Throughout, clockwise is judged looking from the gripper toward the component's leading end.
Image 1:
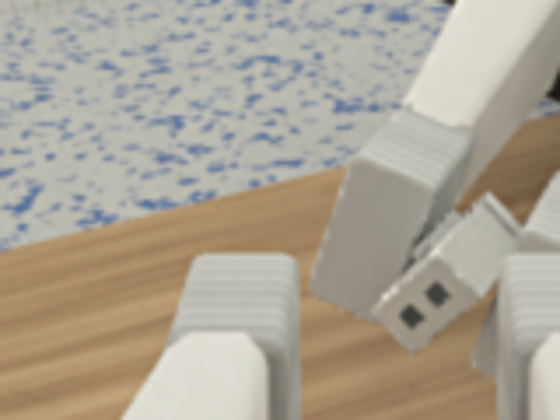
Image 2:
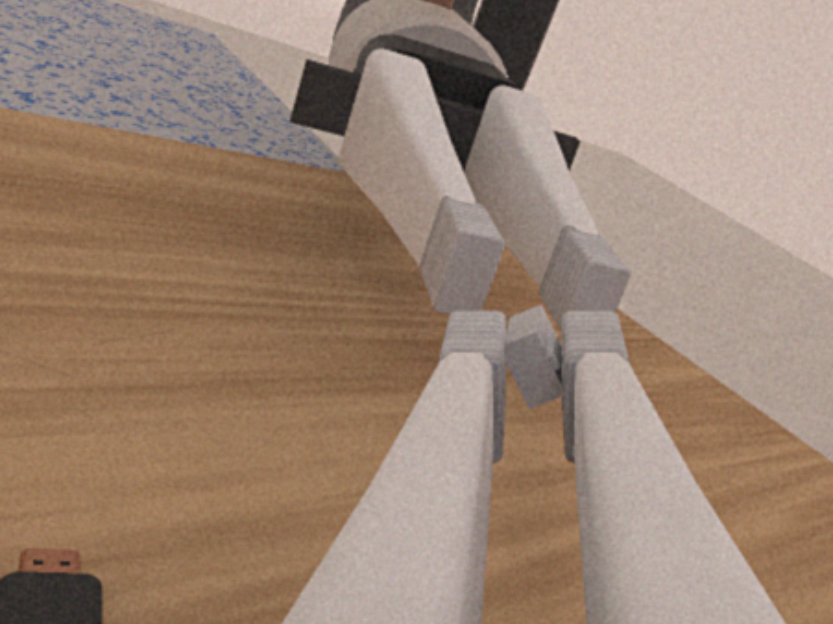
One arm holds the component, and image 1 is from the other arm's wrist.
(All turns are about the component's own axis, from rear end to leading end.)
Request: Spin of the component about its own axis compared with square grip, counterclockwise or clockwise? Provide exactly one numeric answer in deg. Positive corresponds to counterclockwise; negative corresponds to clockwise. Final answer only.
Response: 24
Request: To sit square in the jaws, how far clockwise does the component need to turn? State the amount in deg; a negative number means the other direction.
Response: 24
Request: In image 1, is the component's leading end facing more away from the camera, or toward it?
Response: toward
